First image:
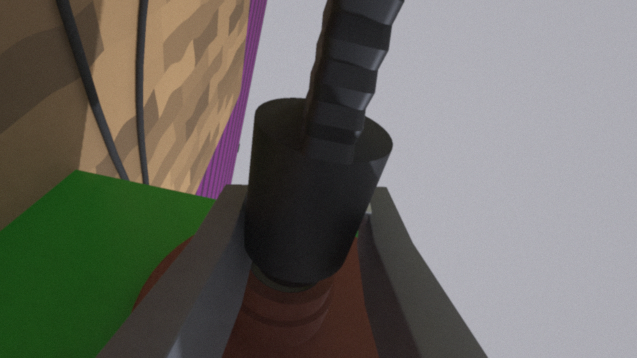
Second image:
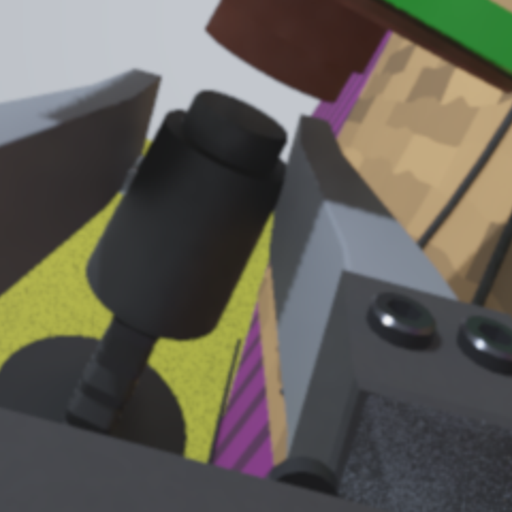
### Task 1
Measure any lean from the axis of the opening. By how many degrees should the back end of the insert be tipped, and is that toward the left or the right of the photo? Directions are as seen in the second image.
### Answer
2.5°, toward the left.
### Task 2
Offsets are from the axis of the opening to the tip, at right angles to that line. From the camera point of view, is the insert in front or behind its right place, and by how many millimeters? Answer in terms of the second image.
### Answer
In front, 8.7 mm
